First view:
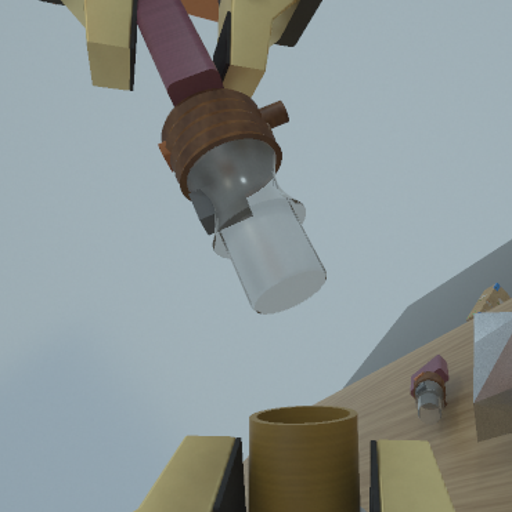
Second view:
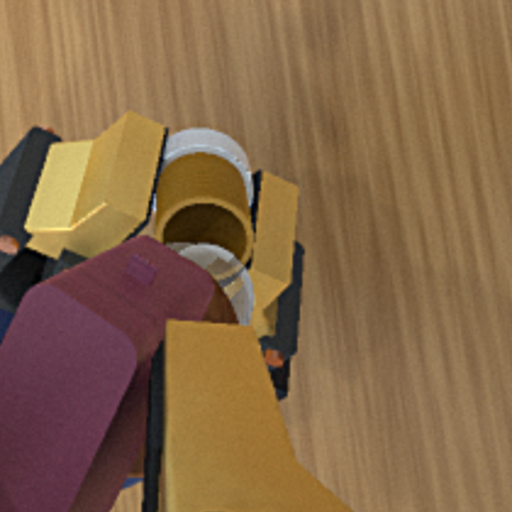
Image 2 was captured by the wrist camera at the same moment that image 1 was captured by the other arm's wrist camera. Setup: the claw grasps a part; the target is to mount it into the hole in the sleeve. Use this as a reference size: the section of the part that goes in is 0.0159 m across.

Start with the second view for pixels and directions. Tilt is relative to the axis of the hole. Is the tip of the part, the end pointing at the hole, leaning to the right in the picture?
Yes
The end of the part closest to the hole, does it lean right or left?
It leans right.
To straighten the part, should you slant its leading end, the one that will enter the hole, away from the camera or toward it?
toward
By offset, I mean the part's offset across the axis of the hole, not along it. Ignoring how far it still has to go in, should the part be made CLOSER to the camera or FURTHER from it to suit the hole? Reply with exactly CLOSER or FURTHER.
FURTHER
